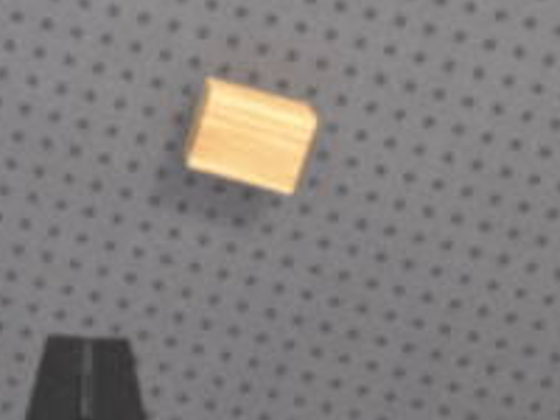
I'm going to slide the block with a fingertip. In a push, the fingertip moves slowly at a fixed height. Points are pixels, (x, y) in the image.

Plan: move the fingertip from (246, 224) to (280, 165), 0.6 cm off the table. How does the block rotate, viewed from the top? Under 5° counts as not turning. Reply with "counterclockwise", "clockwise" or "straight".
counterclockwise
